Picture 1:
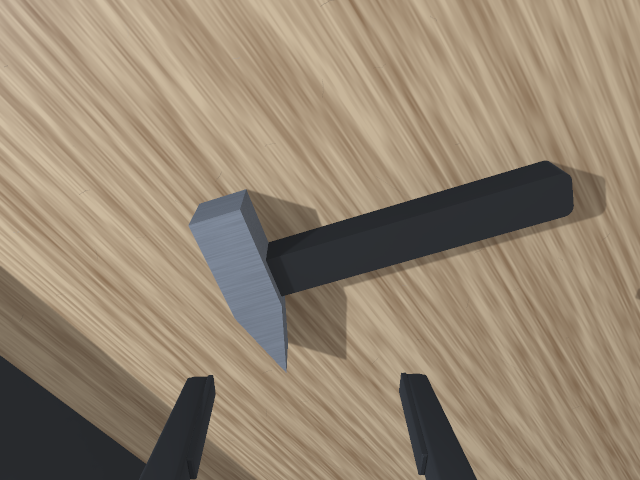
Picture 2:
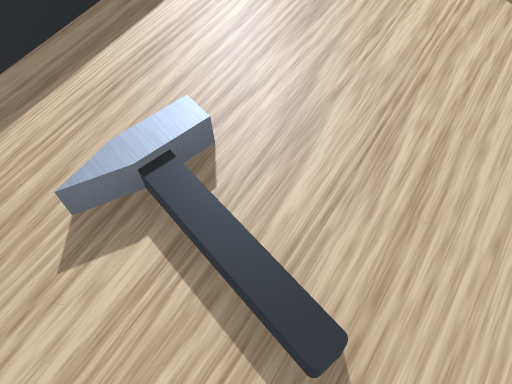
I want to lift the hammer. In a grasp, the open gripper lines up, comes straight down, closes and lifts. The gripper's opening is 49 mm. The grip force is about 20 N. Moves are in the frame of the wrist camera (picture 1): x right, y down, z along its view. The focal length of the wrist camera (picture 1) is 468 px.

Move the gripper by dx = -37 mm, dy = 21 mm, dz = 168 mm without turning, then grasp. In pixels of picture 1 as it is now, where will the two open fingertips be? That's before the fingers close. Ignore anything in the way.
[216, 335] and [295, 334]

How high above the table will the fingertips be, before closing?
14 mm

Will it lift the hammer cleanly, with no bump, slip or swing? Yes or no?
No

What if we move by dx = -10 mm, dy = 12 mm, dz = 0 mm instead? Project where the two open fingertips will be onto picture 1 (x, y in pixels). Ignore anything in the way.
[178, 429] and [363, 426]

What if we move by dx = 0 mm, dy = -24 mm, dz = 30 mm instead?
[235, 284] and [384, 283]

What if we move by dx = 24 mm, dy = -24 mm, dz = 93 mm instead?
[312, 271] and [417, 270]

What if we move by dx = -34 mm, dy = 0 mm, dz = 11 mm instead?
[106, 372] and [277, 370]

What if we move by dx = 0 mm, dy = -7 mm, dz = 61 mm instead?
[249, 317] and [373, 316]

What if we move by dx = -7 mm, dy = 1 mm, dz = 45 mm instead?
[222, 348] and [358, 346]
